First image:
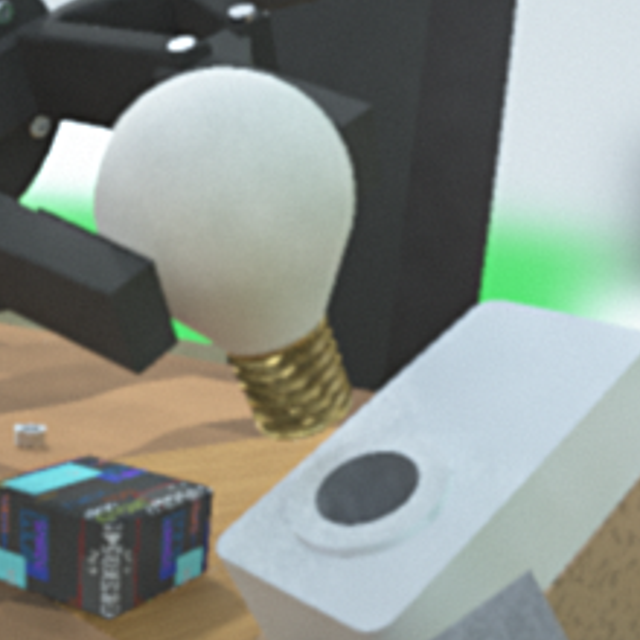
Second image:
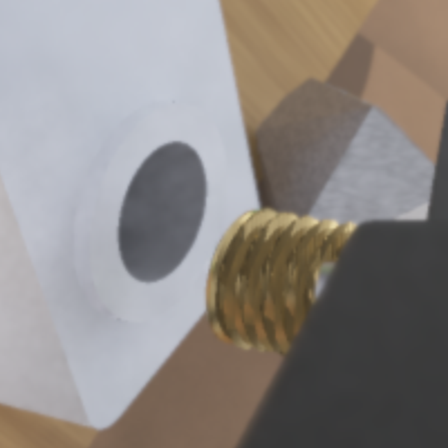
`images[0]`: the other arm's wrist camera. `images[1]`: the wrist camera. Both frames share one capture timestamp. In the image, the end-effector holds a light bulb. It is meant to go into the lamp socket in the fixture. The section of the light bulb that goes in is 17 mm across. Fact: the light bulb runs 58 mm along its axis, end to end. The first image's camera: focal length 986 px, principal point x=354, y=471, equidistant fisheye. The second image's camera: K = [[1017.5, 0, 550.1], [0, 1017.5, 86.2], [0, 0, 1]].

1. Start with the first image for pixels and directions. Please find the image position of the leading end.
x=305, y=411
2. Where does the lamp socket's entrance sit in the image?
x=366, y=487
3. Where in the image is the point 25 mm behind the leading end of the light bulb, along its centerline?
x=254, y=280
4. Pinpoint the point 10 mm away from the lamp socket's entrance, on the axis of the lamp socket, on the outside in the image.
x=348, y=441
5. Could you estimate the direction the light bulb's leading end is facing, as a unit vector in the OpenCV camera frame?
[0.28, 0.77, 0.58]
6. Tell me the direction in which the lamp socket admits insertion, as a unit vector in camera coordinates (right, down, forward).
[0.30, 0.74, 0.60]
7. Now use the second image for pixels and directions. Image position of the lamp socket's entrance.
x=165, y=211
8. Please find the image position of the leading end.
x=242, y=275
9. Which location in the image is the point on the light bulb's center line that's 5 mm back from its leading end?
x=279, y=281
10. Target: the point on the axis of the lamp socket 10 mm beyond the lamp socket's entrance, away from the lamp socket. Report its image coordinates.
x=233, y=225
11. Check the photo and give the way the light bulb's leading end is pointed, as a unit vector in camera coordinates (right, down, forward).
[-0.96, -0.11, 0.26]
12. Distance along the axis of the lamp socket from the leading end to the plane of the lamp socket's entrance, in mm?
15.2 mm
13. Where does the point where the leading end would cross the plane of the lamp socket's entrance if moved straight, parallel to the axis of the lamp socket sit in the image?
x=135, y=252
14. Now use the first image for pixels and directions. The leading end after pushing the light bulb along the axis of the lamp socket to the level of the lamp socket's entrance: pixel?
x=335, y=480
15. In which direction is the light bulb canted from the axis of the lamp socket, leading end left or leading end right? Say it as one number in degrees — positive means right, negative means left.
-2
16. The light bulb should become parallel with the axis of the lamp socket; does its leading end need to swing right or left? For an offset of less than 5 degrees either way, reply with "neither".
neither
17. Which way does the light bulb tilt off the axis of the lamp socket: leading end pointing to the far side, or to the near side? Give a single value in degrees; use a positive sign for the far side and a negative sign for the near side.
-1
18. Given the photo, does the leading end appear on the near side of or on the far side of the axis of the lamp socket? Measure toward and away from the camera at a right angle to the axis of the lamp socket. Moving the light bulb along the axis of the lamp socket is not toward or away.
Far side
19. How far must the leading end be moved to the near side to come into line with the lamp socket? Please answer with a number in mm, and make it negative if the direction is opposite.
5.2
